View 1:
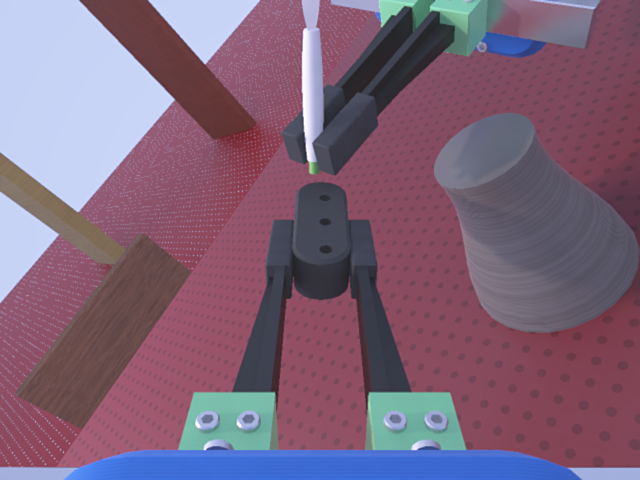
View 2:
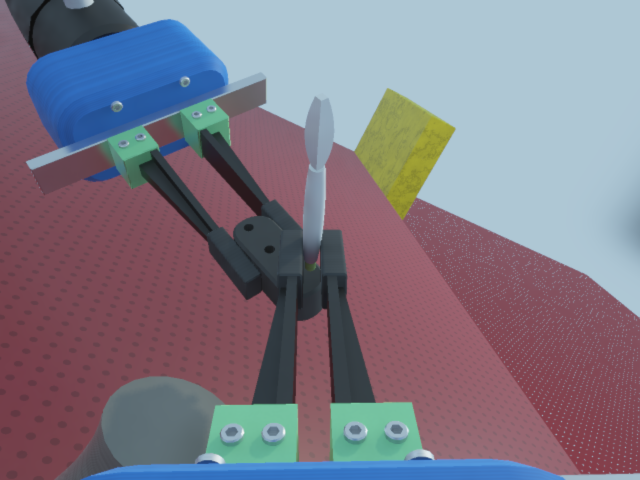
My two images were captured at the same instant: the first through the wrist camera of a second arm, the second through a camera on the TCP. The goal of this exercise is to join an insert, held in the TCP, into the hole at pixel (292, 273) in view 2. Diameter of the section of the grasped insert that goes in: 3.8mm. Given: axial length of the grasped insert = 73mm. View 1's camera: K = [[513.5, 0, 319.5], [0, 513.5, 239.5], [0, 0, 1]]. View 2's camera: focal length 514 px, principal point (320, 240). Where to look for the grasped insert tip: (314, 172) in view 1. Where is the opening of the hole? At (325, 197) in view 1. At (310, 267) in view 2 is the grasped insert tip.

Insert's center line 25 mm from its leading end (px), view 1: (313, 104)
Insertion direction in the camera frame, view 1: [0.00, 0.80, 0.60]
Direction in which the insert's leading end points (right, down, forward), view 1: [0.01, 0.83, 0.56]
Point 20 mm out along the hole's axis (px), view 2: (290, 237)
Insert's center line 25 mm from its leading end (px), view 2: (313, 221)
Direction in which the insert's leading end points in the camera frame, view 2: [-0.06, 0.64, 0.77]
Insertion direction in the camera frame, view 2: [-0.01, 0.67, 0.74]
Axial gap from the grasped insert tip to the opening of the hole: 6.9 mm
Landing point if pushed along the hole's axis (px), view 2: (310, 278)
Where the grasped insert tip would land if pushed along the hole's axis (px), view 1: (314, 188)
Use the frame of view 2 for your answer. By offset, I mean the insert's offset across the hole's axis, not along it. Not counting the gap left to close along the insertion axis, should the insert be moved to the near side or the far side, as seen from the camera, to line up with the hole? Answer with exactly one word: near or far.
far
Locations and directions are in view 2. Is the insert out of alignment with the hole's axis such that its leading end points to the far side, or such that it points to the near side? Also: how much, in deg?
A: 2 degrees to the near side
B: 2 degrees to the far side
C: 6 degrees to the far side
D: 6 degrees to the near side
B
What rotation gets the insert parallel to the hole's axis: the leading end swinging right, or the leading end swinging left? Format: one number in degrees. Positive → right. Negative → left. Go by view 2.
3
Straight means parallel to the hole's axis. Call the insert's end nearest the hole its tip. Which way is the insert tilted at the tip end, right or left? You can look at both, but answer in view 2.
Left
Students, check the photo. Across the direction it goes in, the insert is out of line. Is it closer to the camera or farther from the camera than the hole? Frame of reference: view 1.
Farther
